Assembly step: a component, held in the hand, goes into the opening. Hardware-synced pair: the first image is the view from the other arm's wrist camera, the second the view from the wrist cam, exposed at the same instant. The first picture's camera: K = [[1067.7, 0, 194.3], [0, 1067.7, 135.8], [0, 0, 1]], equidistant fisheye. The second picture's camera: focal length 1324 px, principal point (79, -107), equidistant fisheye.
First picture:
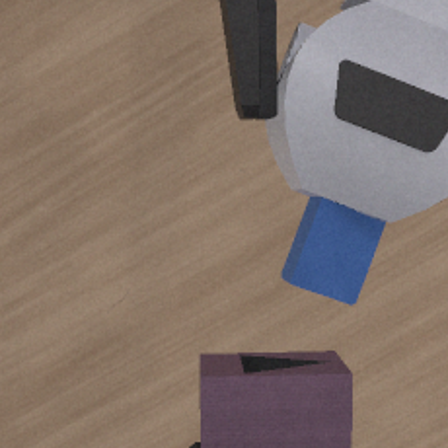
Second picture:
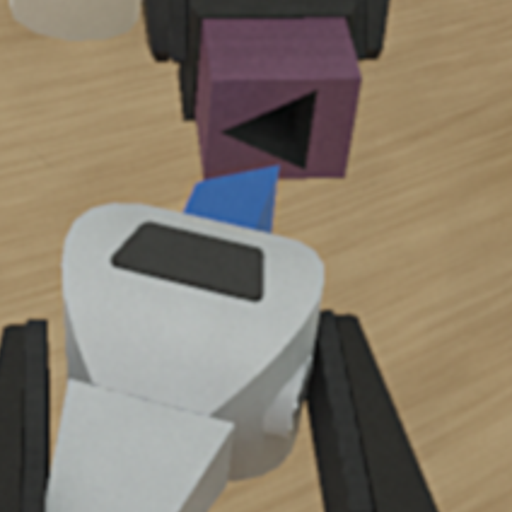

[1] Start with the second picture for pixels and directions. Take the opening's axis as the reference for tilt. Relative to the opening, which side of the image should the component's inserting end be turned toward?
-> Left

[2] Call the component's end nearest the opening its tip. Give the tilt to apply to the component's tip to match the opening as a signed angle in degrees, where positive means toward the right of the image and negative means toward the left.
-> -21°

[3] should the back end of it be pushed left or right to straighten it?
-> right

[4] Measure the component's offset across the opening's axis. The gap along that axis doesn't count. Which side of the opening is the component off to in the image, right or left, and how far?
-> Left, 5 mm
